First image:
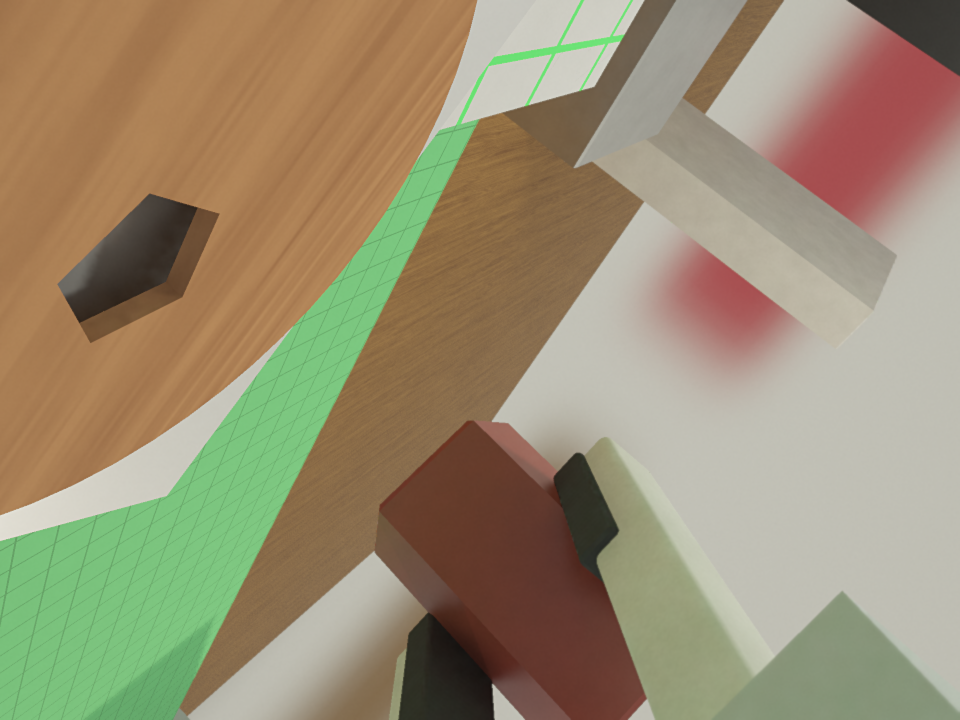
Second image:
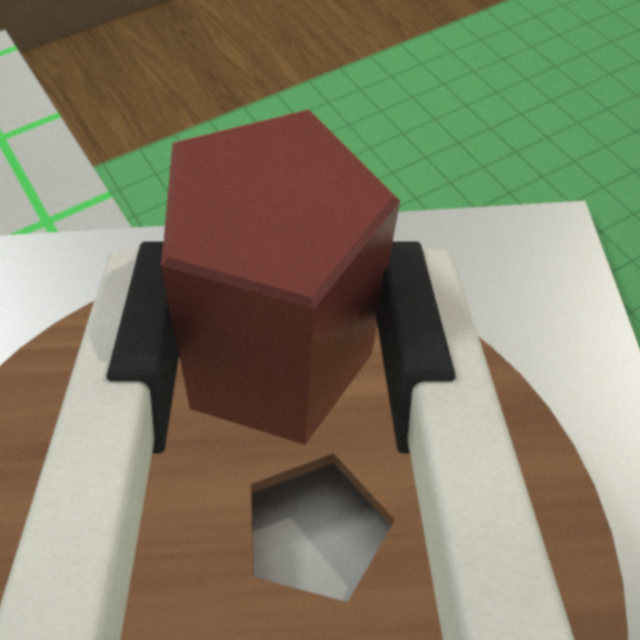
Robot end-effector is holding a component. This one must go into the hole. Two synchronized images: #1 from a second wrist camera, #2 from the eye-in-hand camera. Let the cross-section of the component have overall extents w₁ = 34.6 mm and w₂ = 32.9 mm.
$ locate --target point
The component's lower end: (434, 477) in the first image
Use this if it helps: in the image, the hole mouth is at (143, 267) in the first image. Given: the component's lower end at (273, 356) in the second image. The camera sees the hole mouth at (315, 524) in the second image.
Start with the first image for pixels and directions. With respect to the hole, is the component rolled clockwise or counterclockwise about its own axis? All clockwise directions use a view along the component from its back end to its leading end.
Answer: clockwise
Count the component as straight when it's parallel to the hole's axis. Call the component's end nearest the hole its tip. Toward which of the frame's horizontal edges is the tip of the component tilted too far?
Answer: Toward the top edge
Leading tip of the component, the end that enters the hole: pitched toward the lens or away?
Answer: Away
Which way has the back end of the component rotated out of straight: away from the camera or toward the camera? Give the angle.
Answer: Toward the camera, 5°
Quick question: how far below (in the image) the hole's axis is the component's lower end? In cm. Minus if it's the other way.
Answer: -0.79
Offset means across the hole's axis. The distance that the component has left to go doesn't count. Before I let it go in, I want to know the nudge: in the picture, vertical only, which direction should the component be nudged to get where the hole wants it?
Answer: Down
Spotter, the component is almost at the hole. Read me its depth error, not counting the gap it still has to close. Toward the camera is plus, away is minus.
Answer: -1.2 mm
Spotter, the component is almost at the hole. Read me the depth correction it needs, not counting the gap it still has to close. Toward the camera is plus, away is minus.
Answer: +1.2 mm
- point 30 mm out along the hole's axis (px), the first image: (249, 366)
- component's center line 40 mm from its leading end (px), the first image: (596, 644)
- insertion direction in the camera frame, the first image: [-0.74, -0.64, 0.19]
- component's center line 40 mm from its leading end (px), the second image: (271, 236)
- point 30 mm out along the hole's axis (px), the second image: (314, 469)
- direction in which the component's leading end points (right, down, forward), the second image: [0.00, 0.59, 0.81]
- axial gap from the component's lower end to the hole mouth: 7.00 cm
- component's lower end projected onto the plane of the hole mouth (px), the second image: (285, 511)
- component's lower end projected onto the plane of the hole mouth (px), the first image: (175, 241)
